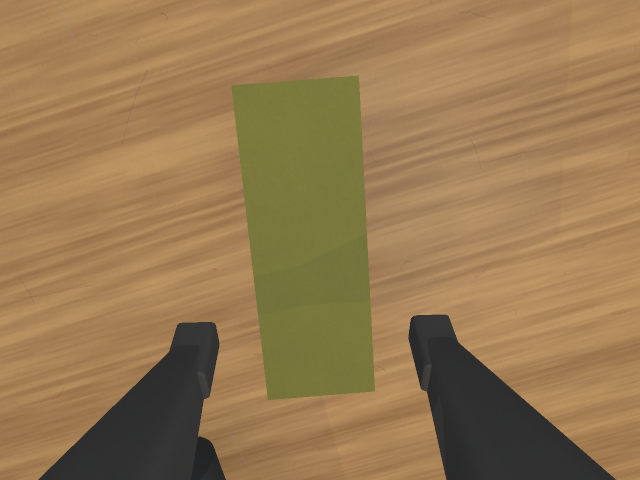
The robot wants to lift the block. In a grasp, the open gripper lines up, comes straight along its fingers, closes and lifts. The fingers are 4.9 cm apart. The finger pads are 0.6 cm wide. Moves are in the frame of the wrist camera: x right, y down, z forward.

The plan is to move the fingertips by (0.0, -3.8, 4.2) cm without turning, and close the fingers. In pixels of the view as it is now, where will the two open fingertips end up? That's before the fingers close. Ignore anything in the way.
(245, 200) and (387, 196)

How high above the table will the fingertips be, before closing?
0.9 cm

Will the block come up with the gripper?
Yes

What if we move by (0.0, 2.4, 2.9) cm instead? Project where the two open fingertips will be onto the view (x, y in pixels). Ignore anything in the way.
(237, 392) and (391, 387)

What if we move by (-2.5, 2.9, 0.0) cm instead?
(119, 447) and (311, 440)

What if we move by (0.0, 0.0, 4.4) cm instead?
(245, 308) and (385, 304)

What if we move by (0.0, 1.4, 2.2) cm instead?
(233, 364) and (395, 359)
